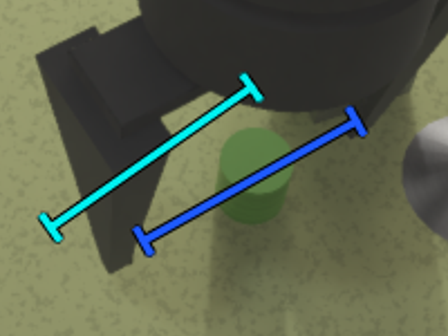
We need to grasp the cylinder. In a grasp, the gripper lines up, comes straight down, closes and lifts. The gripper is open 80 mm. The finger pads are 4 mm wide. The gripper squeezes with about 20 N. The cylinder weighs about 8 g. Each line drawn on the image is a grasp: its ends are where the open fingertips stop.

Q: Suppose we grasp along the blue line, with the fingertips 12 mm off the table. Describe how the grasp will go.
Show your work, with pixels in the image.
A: Open fingertips: (143, 241) and (356, 121)
Way in: clear.
The fingers overlap it by 10 mm from their tips.
Width at the pads: 21 mm
Once gripped, the pads press on it head-on.
Weight: about 8 g
Center of mass: (253, 176), 1 mm horizontally from the middle of where it's gripped
The pads can hold that.
Answer: It's held firmly, and lifts cleanly.
